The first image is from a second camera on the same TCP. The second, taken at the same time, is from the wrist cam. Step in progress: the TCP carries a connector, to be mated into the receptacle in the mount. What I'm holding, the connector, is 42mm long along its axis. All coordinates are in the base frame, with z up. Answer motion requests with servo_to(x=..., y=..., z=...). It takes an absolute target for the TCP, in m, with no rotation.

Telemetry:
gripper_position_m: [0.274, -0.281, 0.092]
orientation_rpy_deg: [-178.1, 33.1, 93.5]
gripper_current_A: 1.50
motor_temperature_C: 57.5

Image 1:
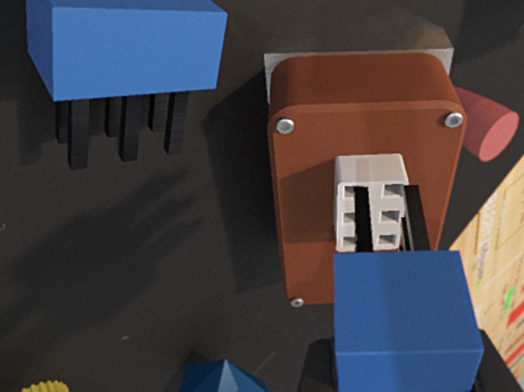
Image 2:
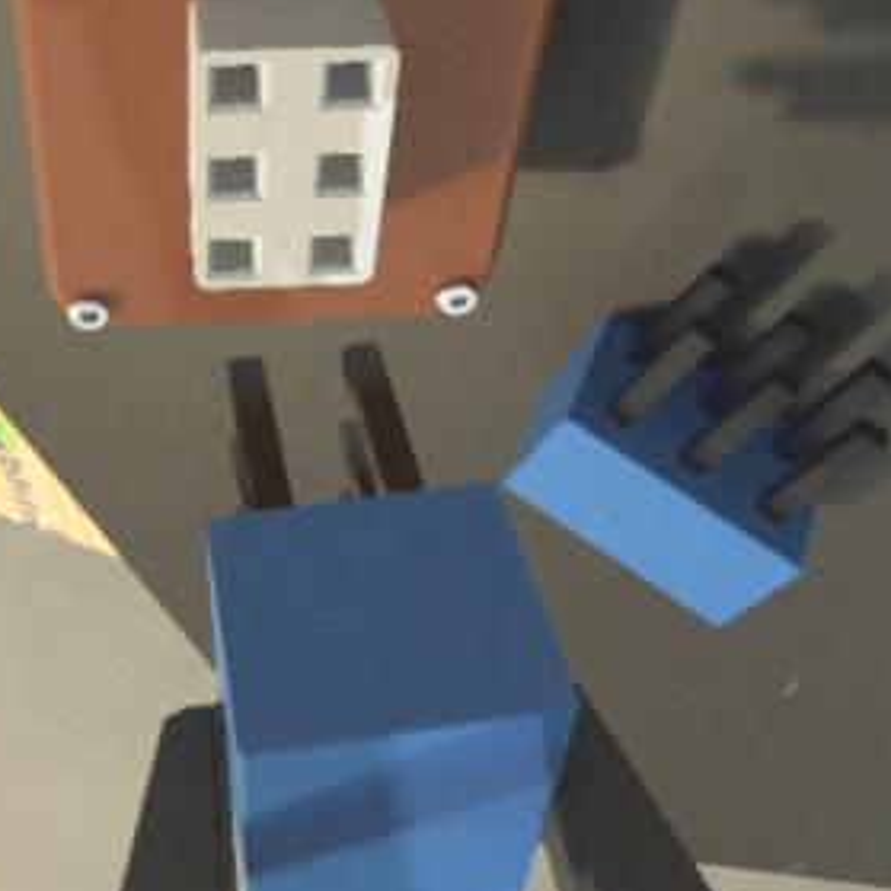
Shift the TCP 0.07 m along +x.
servo_to(x=0.344, y=-0.281, z=0.092)
